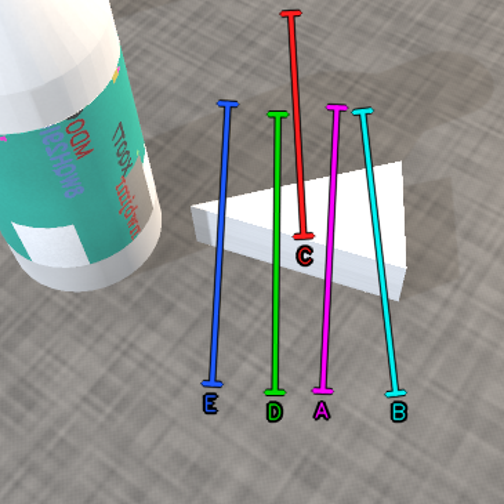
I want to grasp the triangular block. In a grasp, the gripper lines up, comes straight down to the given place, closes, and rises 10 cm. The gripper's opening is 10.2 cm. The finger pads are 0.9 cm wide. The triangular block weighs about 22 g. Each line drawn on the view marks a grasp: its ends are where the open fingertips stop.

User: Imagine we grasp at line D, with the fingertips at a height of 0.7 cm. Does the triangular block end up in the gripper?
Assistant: Yes
